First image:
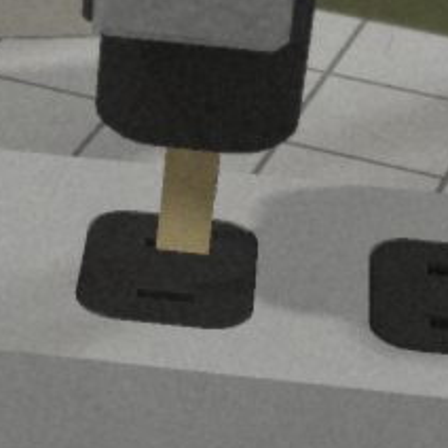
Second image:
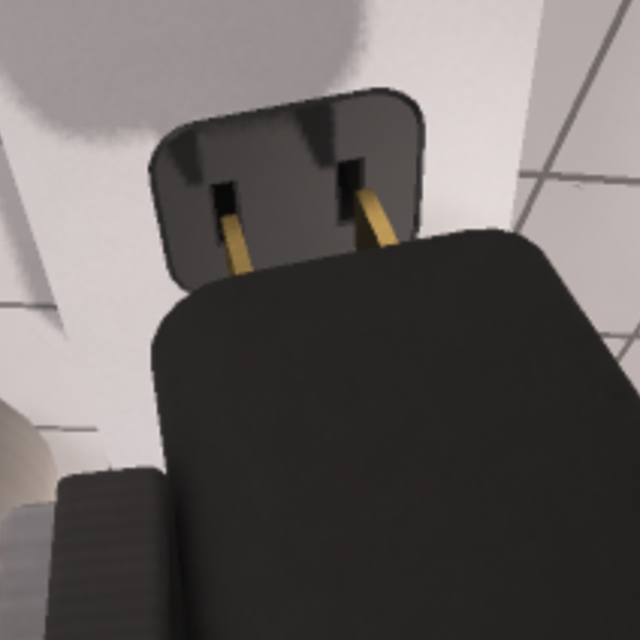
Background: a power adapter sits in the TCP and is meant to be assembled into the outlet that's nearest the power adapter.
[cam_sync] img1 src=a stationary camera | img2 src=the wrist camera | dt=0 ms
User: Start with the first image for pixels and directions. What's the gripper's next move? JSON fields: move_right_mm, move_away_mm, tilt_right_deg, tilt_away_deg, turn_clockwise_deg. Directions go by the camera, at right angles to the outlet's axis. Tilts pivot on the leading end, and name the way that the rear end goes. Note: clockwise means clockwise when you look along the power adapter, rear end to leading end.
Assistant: {"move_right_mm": -1.6, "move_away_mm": 0.0, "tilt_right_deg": 0, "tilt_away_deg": 4, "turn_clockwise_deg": -1}
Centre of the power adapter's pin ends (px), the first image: (186,222)
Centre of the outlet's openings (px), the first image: (168,267)
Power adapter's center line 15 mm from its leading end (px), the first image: (198,115)
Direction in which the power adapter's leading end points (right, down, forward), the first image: [-0.02, 0.77, 0.64]
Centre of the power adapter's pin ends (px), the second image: (296,228)
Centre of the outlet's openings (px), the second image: (288,203)
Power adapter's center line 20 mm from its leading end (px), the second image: (347,369)
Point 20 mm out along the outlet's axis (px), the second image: (320,332)
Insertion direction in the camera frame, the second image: [-0.03, -0.74, 0.67]
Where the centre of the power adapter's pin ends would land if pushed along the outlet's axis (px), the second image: (286,190)
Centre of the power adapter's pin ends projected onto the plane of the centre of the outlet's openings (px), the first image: (181,268)
